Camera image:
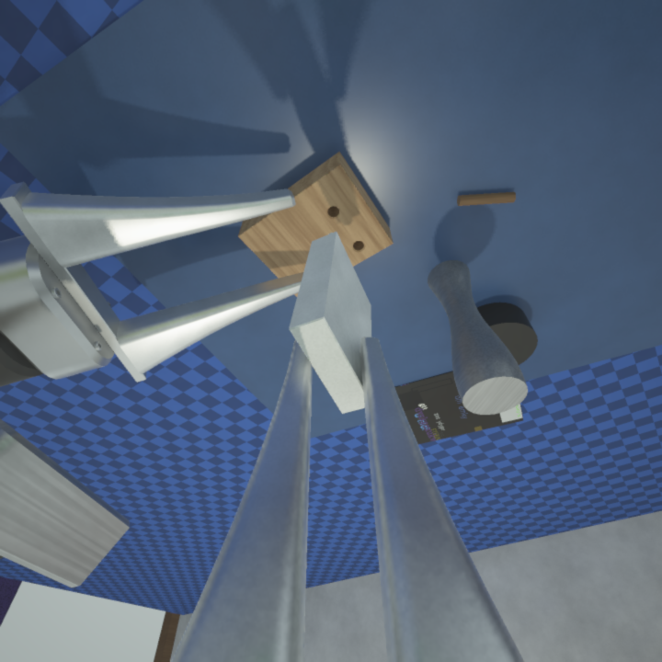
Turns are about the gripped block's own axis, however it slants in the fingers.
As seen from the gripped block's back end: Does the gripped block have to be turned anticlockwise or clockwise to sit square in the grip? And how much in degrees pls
25 degrees clockwise
